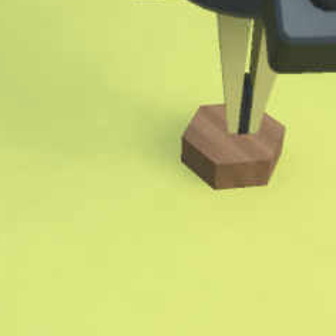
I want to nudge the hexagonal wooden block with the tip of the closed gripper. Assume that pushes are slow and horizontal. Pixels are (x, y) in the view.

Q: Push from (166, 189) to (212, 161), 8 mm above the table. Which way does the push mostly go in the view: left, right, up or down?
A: right

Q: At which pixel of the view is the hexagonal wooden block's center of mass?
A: (232, 144)

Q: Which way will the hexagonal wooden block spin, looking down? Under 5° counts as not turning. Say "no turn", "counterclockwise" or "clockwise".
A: no turn
